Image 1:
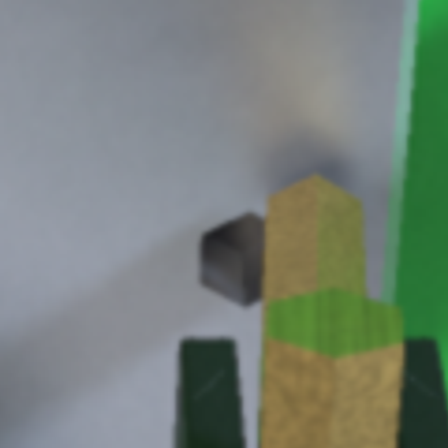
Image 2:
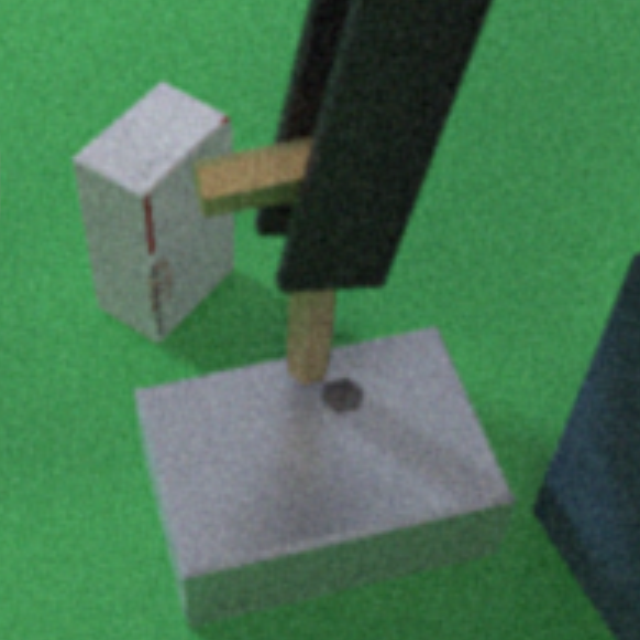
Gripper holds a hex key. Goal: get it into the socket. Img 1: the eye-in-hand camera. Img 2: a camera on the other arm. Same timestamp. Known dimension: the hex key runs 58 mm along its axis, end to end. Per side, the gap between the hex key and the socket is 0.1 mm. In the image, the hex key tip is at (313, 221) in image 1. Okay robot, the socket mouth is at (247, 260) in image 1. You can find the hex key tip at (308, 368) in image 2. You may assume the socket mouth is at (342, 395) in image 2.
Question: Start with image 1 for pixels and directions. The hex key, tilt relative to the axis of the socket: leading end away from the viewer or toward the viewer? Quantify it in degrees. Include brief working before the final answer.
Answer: Leading end at (313, 221)
30 mm back along its center line: (314, 409)
If it were straight, that would be at (338, 416)
The difference has a component of 9.0 px toward the viewer
At about 12.81 px/mm, that's 9.0 / 12.81 = 0.7 mm
Its tail end leans asin(0.7 / 30) = 1° that way, so its leading end points away from the viewer
Answer: away, 1°
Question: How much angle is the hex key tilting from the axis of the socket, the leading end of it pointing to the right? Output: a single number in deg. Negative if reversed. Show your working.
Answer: Leading end at (313, 221)
30 mm back along its center line: (314, 409)
If it were straight, that would be at (338, 416)
The difference has a component of 23.4 px to the left
At about 14.98 px/mm, that's 23.4 / 14.98 = 1.6 mm
Its tail end leans asin(1.6 / 30) = 3° that way, so its leading end points to the right
Answer: 3
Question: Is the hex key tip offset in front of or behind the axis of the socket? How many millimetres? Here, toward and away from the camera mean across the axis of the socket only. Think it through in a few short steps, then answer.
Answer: Image 1: leading end at (313, 221), socket at (247, 260)
Image 2: leading end at (308, 368), socket at (342, 395)
Let g be the gap along the axis, d the offset away from image 1's camera, and s the offset to the right in image 1
s ≈ 5.5 mm
In image 1 it looks -2.6 mm out along the axis: 0.45 g + 0.89 d - 0.03 s = -2.6
In image 2 it looks -7.0 mm across the axis (right is positive): 0.86 d - 0.51 s = -7.0
Solving: g = 4.2 mm, d = -4.9 mm
Answer: in front, 4.9 mm
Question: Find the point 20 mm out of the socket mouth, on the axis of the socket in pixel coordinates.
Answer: (256, 382)
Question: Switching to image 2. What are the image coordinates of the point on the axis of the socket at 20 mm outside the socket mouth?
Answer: (350, 328)
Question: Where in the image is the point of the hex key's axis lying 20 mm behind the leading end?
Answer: (312, 303)
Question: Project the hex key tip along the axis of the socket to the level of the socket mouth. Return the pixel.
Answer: (307, 382)
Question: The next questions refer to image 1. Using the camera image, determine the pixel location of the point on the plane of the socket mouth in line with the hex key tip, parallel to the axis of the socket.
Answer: (310, 197)
